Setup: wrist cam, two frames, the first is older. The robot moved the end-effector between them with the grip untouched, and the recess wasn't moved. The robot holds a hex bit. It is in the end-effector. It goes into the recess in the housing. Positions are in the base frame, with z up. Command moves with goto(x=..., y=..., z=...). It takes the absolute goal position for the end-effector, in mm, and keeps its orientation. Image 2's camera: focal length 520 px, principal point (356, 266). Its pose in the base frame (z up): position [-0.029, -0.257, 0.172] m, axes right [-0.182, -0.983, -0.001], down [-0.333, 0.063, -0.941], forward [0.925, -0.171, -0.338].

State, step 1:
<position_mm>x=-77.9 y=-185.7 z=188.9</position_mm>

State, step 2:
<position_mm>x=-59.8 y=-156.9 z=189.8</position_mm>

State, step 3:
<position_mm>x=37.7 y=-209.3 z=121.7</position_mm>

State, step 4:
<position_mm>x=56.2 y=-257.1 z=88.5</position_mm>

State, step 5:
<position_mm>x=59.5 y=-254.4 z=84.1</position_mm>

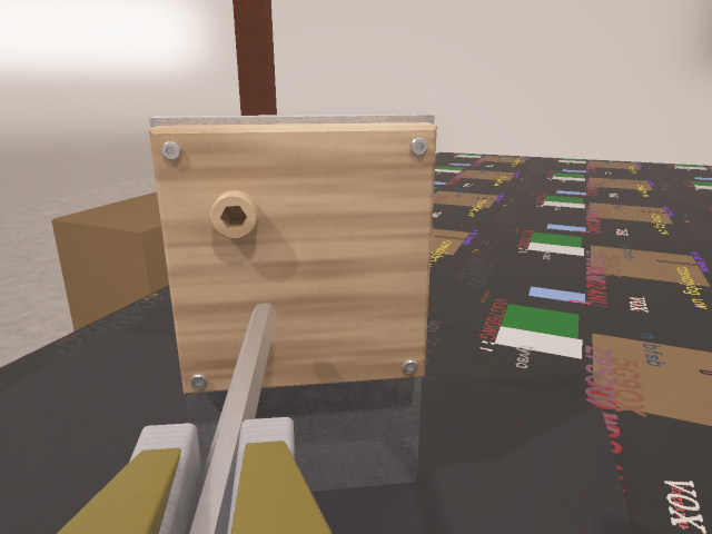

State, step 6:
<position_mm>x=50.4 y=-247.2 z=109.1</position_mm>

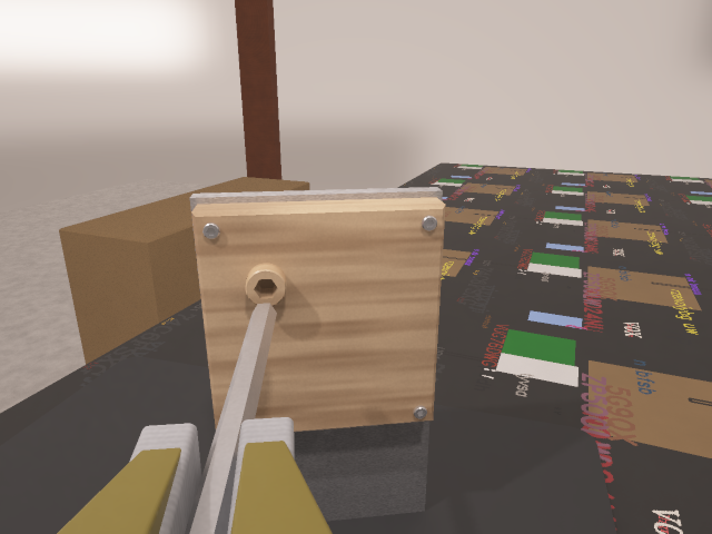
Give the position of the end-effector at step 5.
x=59.5 y=-254.4 z=84.1
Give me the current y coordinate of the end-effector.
-247.2 mm
